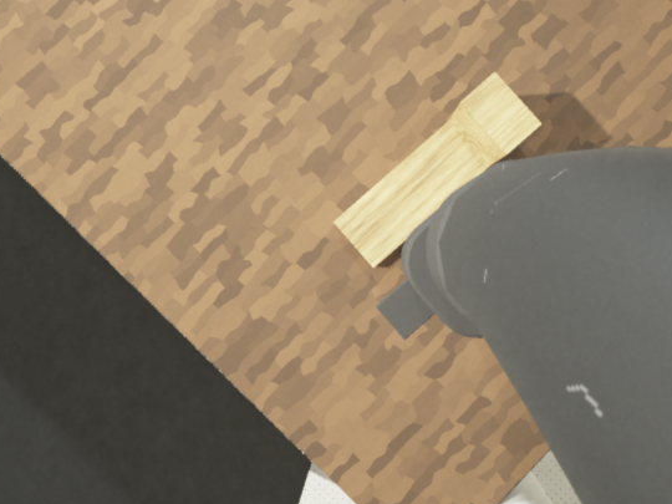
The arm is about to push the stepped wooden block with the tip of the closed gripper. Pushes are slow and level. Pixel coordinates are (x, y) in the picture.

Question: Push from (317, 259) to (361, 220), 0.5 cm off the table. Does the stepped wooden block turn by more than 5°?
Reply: No.
